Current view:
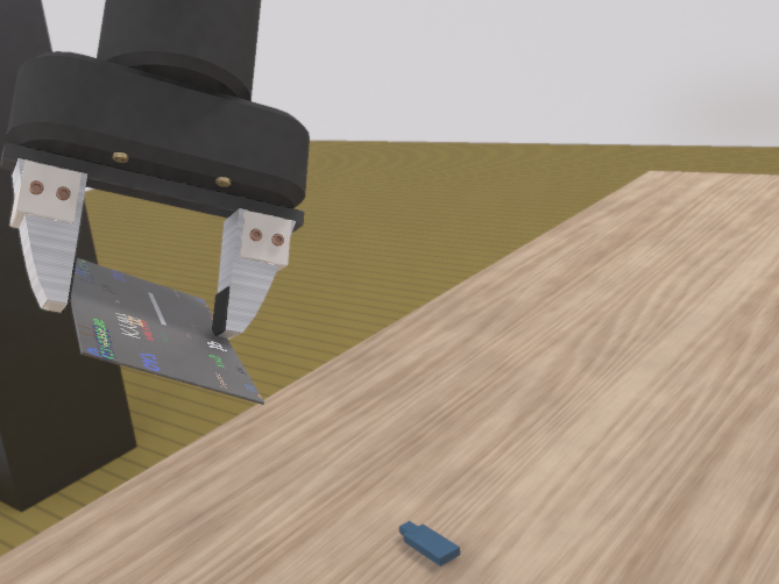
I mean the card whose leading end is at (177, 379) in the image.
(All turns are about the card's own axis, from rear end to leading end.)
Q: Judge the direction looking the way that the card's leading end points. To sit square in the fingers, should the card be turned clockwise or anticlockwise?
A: clockwise
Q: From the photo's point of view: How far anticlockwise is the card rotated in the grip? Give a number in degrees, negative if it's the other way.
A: -8
